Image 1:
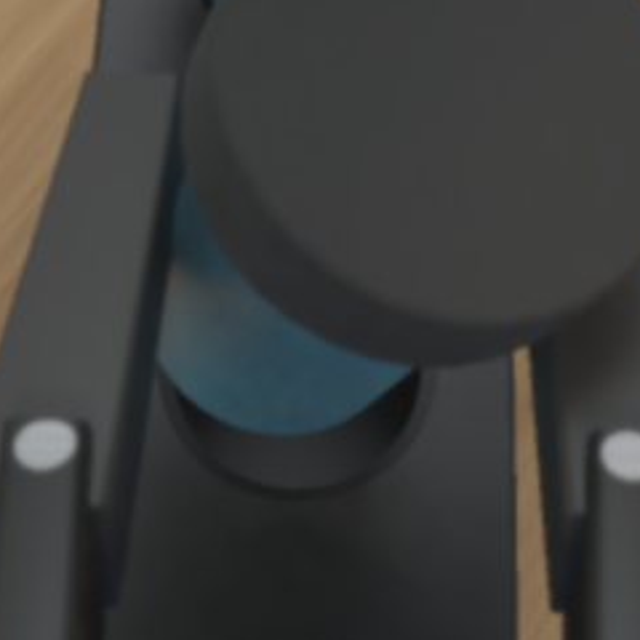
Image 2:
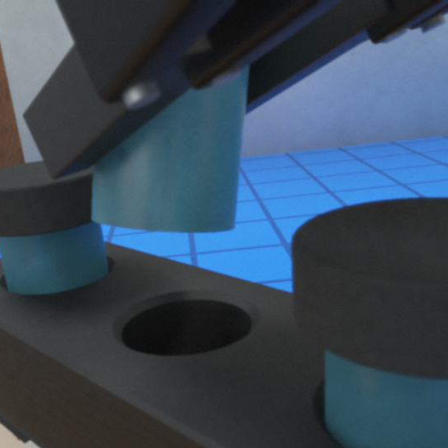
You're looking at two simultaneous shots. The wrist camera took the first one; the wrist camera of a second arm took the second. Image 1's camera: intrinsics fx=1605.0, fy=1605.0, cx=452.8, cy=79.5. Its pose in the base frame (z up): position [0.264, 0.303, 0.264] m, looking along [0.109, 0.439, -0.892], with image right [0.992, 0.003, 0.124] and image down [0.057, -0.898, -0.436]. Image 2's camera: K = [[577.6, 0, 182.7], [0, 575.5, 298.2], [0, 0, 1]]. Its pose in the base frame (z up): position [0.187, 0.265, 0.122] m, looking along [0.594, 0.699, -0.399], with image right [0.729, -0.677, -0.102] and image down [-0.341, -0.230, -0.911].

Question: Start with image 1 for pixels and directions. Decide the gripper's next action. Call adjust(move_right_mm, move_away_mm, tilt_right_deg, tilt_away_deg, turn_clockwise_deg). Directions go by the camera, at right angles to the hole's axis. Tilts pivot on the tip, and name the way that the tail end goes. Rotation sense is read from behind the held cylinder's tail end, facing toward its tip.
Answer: adjust(3.3, 0.3, -13, -1, 0)
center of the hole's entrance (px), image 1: (299, 359)
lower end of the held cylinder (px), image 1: (279, 296)
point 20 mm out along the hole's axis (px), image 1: (306, 311)
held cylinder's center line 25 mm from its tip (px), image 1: (343, 221)
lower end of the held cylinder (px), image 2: (163, 222)
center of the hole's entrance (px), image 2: (185, 319)
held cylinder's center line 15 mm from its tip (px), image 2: (167, 153)
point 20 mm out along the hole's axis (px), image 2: (176, 241)
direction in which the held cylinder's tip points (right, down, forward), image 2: [-0.06, 0.97, 0.25]
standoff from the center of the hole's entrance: 25 mm
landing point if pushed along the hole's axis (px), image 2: (175, 324)
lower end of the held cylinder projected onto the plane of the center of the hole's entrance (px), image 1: (274, 358)
